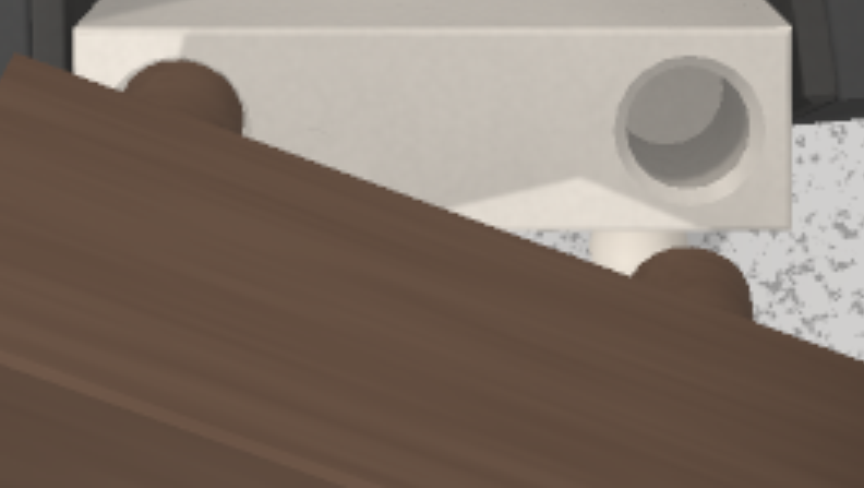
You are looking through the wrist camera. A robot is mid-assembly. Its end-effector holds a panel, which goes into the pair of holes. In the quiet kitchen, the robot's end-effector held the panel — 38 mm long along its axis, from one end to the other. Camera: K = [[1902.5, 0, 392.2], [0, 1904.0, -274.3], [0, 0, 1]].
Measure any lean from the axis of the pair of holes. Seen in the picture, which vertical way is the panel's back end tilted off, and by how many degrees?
Down, 17°

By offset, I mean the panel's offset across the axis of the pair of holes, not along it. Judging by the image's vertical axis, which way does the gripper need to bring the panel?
Up

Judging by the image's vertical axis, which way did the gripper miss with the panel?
Down

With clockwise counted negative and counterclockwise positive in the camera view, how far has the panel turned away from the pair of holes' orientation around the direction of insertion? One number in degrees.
-21°

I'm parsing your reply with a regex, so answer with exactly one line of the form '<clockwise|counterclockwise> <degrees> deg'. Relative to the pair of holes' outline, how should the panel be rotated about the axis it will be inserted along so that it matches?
counterclockwise 21 deg

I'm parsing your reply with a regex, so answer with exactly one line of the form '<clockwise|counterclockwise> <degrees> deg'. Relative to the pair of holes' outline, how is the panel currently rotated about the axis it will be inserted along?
clockwise 21 deg

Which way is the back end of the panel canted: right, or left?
It's canted left.

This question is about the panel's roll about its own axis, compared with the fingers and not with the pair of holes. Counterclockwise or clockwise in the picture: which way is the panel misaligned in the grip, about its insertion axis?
clockwise

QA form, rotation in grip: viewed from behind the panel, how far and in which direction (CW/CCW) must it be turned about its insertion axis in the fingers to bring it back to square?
21° CCW

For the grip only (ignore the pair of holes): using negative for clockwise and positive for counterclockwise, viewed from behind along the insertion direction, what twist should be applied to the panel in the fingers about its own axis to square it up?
21°
